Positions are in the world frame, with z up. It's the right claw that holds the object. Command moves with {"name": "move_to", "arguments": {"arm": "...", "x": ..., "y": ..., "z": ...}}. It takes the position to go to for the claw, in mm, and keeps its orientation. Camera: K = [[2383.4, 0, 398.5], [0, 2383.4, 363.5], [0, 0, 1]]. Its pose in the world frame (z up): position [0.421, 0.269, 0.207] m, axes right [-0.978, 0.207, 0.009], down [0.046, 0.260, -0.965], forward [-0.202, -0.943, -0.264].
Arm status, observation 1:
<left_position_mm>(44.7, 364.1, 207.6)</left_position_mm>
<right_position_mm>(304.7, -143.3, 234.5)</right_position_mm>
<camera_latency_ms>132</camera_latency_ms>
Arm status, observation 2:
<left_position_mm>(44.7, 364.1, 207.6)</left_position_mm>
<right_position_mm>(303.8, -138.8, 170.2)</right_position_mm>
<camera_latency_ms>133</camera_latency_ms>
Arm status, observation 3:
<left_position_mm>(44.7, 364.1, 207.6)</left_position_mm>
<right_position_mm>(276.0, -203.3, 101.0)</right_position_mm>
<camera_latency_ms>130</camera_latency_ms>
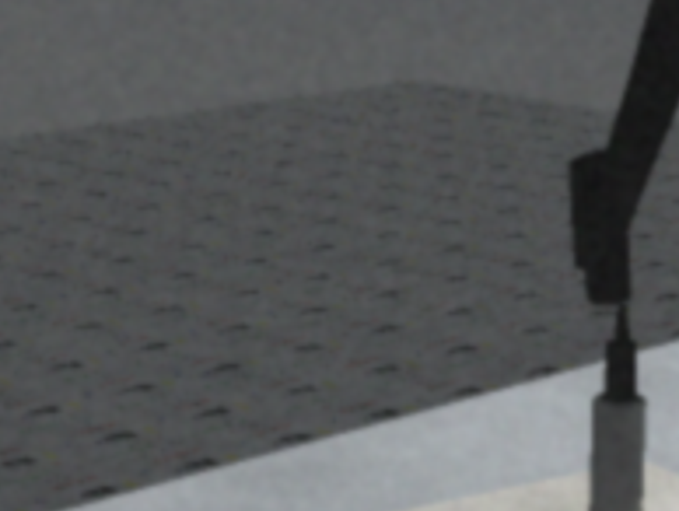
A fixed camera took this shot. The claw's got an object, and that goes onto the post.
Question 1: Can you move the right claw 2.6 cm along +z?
{"name": "move_to", "arguments": {"arm": "right", "x": 276.0, "y": -203.3, "z": 127.0}}
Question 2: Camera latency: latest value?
130 ms
